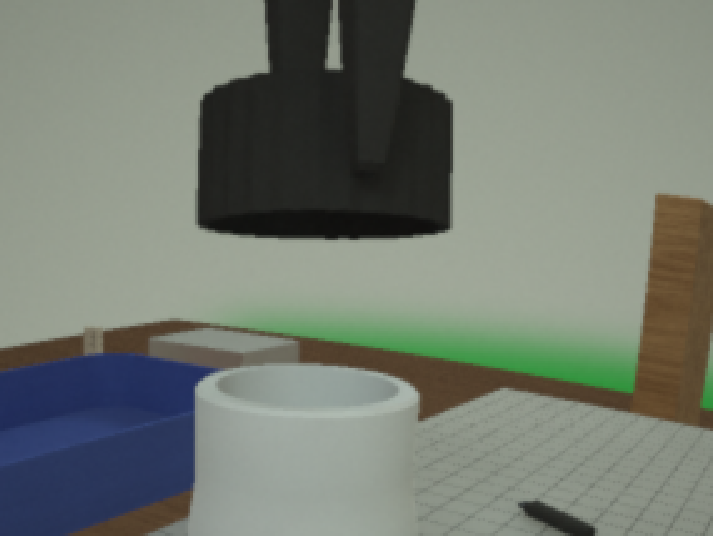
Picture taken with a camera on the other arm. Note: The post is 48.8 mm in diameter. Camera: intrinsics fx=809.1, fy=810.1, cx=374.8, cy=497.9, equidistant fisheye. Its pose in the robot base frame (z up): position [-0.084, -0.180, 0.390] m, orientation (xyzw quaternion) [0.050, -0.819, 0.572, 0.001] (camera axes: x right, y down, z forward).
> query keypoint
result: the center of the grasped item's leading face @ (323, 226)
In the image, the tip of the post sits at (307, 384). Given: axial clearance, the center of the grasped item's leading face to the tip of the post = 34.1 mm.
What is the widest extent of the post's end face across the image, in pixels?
215 px

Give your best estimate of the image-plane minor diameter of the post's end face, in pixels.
47 px

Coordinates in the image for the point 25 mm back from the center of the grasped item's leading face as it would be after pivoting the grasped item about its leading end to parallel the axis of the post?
(330, 114)

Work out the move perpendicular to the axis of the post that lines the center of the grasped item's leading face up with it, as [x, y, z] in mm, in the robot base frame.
[1.0, 6.6, 0.0]

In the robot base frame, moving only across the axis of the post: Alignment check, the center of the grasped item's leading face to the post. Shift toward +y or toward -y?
+y

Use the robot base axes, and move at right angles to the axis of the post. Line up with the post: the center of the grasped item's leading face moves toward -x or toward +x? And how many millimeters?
+x, 1 mm

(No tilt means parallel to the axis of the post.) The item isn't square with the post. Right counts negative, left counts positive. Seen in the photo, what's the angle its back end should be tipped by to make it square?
-2°

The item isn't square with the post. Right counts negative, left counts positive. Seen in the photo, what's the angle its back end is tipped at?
2°

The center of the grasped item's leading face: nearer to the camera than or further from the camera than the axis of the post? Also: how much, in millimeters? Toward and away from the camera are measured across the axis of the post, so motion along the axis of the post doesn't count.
Unclear from this view: somewhere between 4 mm further and 15 mm further. A closer look or another angle would help.

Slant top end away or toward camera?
toward

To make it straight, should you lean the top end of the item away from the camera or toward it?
toward
